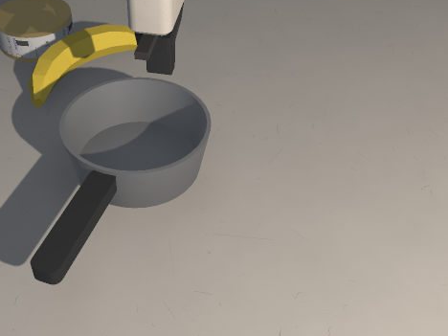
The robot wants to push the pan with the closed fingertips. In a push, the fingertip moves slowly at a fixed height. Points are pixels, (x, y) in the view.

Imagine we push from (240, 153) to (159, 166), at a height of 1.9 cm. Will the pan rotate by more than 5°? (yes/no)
yes
